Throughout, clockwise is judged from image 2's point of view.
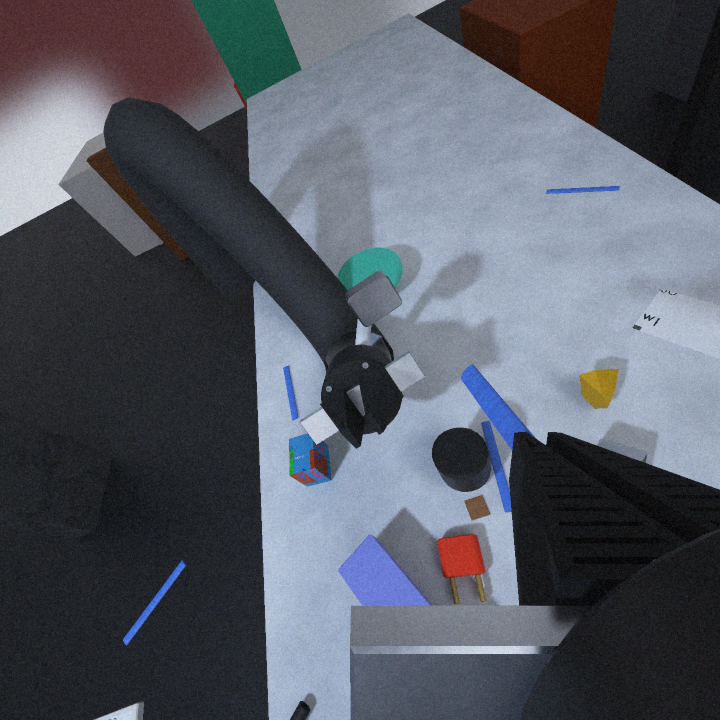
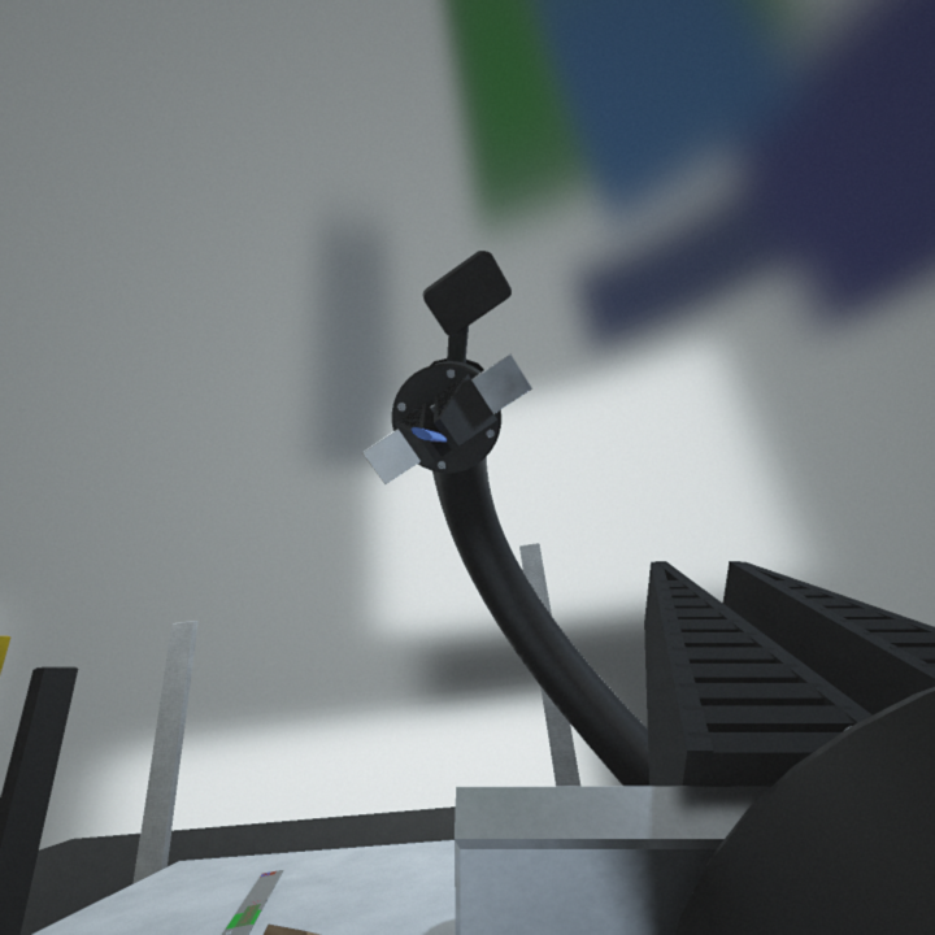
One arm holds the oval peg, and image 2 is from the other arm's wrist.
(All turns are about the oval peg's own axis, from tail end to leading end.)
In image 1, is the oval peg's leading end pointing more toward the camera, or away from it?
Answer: Away
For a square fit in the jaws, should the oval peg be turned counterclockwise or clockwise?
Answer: Clockwise
